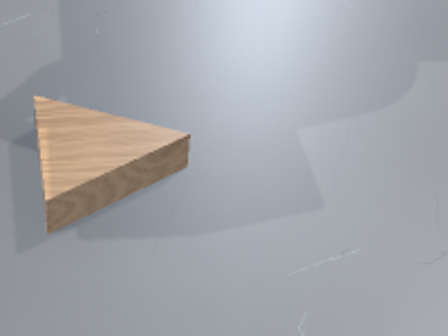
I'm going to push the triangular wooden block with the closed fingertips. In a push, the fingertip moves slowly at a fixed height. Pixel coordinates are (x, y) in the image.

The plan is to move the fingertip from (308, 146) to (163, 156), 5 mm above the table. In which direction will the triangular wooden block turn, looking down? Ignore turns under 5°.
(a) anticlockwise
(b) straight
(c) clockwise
b
